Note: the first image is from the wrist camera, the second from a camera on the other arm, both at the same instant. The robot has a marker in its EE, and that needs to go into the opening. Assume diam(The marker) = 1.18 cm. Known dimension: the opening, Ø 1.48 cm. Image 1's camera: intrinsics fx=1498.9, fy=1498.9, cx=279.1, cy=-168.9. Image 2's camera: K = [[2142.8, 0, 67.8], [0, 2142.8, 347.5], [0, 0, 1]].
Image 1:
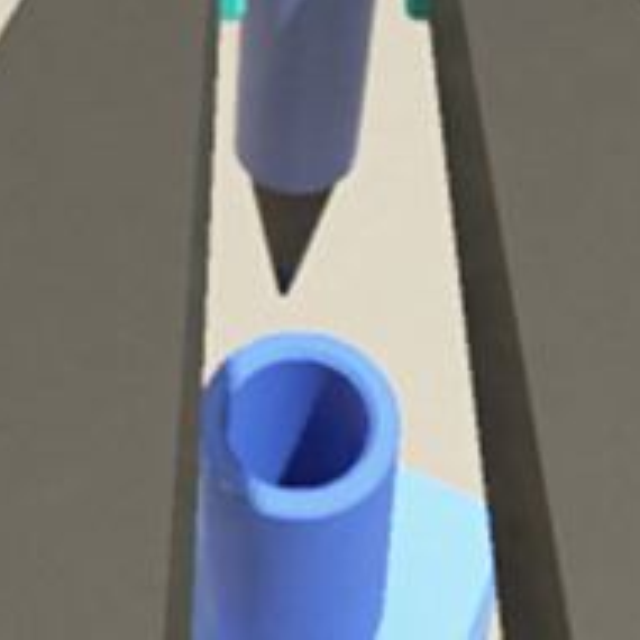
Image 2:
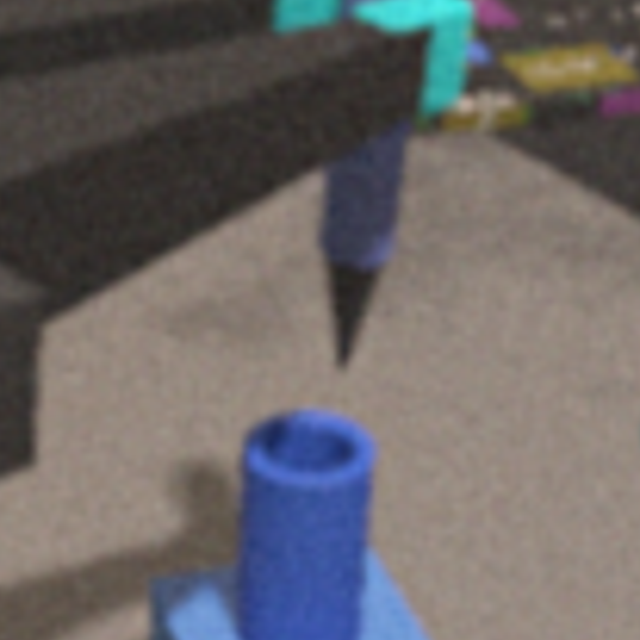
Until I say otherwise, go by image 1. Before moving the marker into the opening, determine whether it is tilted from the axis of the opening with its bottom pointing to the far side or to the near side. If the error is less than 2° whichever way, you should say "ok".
ok
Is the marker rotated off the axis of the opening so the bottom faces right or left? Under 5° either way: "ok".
ok
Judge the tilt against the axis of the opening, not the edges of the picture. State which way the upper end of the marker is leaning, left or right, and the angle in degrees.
Right, 3 degrees
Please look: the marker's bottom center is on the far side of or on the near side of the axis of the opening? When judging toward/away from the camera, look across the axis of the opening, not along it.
far side
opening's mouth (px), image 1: (298, 417)
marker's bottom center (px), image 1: (283, 292)
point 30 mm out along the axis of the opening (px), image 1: (301, 232)
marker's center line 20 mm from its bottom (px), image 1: (294, 163)
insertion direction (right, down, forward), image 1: [0.00, 0.79, 0.61]
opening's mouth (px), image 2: (308, 445)
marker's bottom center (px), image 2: (341, 371)
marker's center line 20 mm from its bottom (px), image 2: (353, 262)
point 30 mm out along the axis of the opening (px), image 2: (317, 278)
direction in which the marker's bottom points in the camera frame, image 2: [-0.02, 0.84, 0.55]
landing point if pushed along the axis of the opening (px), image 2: (338, 422)
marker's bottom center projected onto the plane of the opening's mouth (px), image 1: (283, 346)
